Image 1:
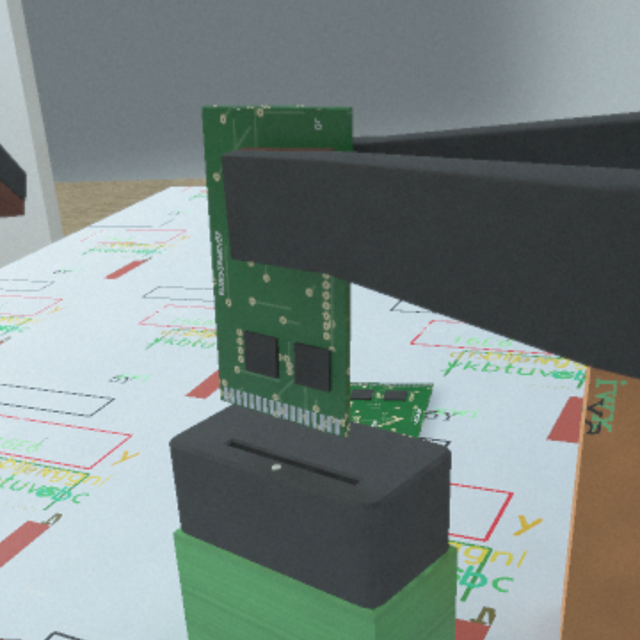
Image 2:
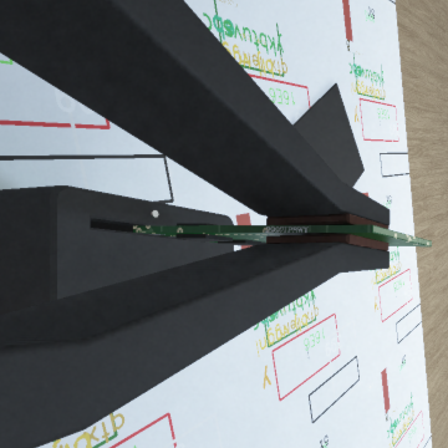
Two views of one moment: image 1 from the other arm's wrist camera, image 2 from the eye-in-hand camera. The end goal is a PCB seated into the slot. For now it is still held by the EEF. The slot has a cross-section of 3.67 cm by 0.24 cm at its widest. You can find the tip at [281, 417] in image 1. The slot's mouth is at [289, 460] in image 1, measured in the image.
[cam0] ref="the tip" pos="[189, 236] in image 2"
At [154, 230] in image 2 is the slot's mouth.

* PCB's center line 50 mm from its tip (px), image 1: [274, 187]
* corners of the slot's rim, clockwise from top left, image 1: [226, 443], [232, 439], [360, 478], [354, 483]
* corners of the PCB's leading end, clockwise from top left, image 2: [132, 225], [235, 239], [235, 244], [132, 232]
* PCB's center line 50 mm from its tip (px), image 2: [351, 237]
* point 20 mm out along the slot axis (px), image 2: [214, 228]
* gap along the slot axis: 0.9 cm
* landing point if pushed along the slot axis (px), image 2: [162, 237]
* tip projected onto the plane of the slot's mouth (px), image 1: [284, 454]

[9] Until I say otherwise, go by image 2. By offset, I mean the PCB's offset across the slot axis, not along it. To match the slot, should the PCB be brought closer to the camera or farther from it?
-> Closer

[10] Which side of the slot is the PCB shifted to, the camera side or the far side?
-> The far side, 3 mm.

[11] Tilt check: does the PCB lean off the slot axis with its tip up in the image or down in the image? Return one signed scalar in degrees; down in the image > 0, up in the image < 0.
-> -2

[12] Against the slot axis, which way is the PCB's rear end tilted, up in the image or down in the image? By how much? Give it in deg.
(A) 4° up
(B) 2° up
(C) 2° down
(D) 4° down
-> C

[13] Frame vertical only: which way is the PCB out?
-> Toward the bottom

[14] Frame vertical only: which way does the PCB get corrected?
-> Toward the top

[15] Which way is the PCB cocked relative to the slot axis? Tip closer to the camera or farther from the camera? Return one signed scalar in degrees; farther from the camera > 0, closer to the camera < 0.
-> 1

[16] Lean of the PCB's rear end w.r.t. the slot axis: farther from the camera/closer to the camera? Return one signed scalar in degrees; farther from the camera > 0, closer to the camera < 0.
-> -1
